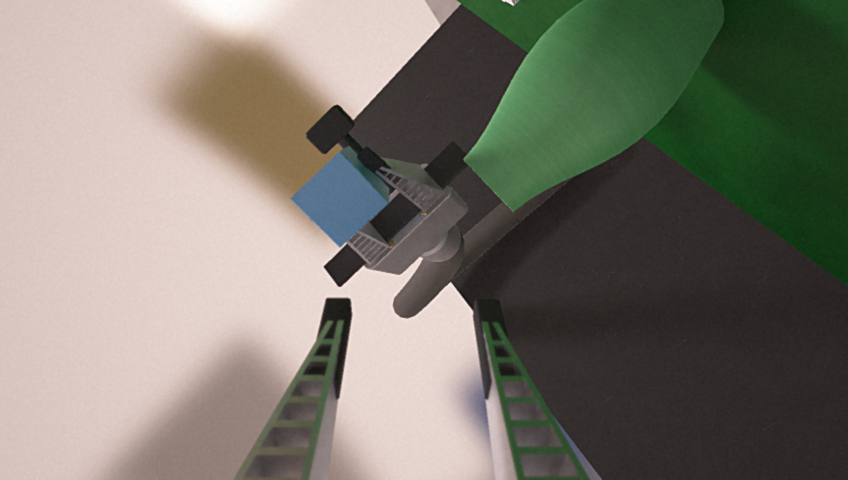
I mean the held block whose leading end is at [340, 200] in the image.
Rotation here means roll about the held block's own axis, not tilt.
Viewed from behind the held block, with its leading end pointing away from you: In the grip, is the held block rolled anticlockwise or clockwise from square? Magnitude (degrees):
Anticlockwise, 2°

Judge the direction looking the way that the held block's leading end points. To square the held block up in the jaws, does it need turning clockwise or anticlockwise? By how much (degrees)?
Clockwise, 2°
